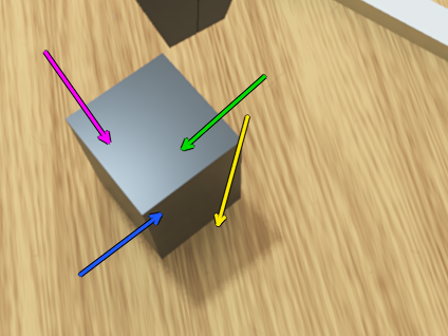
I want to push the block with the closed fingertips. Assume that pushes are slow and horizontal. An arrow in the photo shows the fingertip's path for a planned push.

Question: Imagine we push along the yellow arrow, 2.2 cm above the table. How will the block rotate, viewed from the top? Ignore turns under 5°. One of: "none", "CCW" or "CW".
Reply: CW

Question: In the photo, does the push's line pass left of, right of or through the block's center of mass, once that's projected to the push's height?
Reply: Right of it

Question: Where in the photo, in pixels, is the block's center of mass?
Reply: (162, 162)

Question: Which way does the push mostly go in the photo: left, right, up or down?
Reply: down
